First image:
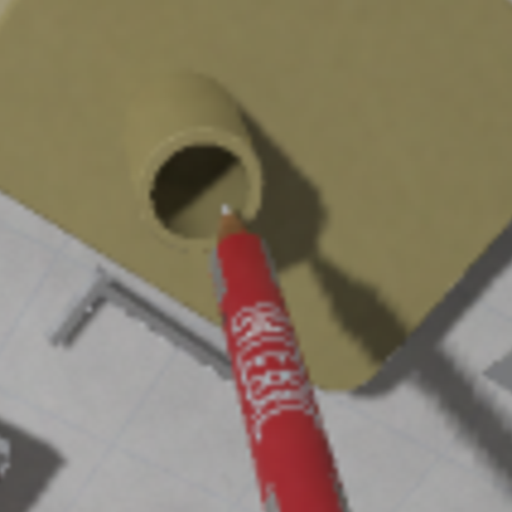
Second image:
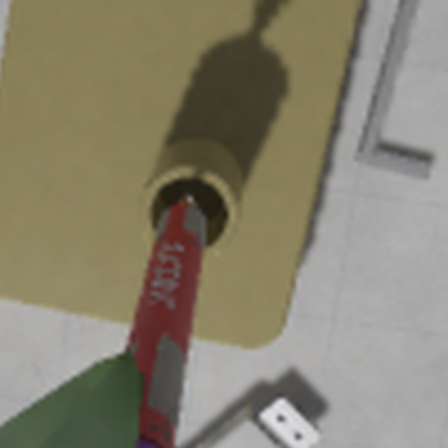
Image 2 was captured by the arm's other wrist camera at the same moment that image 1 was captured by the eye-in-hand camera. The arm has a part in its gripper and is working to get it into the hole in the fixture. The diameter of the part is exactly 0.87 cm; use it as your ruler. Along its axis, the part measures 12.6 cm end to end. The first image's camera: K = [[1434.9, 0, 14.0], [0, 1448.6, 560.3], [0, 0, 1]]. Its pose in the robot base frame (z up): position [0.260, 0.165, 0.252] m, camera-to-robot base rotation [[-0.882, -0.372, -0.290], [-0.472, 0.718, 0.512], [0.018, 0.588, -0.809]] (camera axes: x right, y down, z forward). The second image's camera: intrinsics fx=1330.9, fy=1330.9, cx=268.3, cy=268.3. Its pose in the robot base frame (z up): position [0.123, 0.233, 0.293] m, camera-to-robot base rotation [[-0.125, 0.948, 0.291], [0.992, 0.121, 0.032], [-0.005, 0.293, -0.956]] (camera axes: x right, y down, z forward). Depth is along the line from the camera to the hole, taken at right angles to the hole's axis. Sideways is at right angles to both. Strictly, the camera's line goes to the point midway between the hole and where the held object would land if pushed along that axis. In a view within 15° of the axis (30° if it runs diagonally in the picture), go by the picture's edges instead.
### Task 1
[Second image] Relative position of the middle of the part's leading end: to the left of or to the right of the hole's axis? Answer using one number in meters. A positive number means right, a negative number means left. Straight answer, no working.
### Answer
0.0002
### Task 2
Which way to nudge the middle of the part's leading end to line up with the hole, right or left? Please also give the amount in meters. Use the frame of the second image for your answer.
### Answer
0.0002 m left
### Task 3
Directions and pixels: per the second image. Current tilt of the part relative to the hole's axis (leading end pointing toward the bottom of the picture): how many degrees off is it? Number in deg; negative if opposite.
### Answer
-2.0
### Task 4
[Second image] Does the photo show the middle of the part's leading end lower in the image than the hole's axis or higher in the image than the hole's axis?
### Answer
higher
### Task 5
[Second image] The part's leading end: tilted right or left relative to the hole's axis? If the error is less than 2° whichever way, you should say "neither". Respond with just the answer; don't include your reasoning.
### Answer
neither
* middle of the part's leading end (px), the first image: (225, 207)
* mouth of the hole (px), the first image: (200, 192)
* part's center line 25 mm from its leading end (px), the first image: (244, 276)
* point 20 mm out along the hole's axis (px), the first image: (217, 246)
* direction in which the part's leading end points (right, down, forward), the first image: [0.02, -0.58, 0.81]
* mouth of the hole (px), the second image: (188, 214)
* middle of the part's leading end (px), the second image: (189, 196)
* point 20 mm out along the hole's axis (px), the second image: (182, 242)
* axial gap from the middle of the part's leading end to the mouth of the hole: 0.0018 m
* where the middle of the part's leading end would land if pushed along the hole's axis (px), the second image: (189, 194)
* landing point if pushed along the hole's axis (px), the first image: (224, 202)
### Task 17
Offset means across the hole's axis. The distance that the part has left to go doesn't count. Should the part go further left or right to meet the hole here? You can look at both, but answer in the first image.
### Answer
left
